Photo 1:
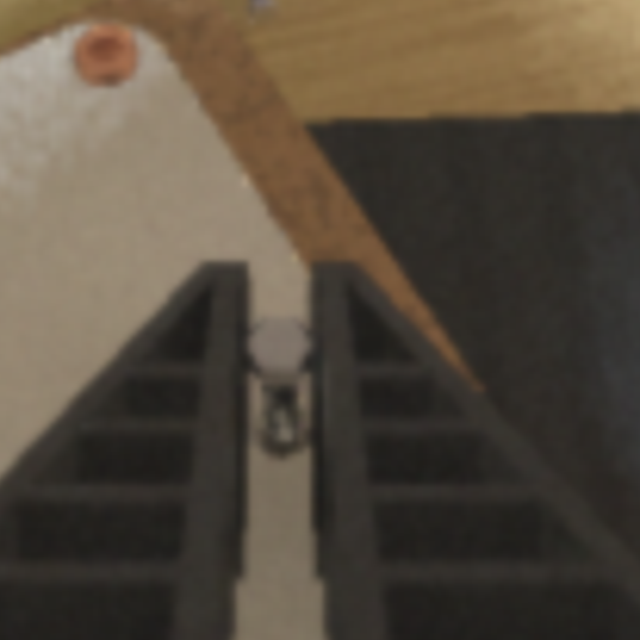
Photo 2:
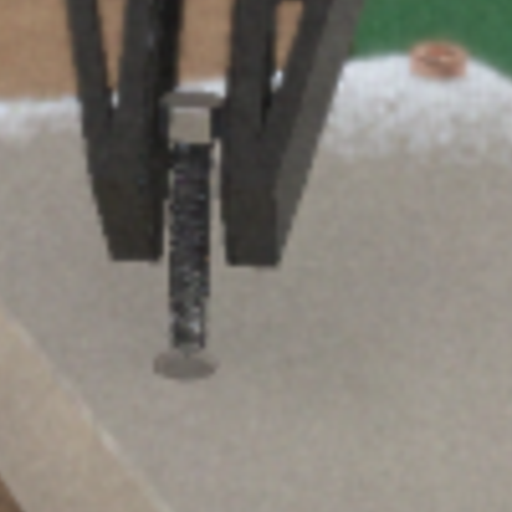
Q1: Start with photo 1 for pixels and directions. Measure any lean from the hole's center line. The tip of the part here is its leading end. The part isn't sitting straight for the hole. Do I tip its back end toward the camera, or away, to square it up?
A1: Away
